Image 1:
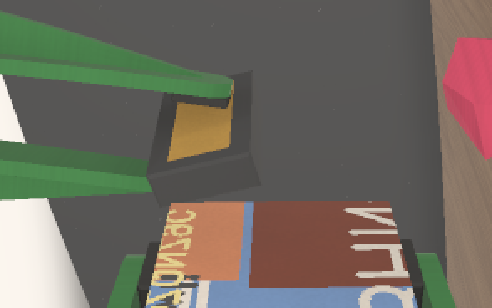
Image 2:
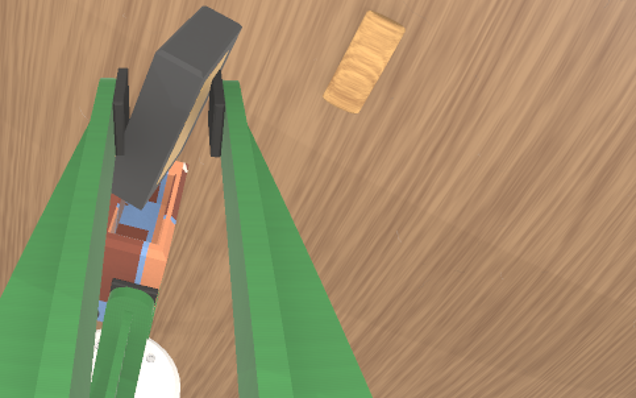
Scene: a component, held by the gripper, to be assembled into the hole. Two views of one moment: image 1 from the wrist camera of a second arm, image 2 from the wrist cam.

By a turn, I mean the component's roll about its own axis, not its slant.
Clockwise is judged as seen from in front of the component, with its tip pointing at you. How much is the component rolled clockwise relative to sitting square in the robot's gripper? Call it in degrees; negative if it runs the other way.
-24
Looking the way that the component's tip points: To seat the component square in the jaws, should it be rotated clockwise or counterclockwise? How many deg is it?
24° counterclockwise
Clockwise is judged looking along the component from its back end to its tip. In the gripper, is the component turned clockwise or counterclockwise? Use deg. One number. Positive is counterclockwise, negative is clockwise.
-24
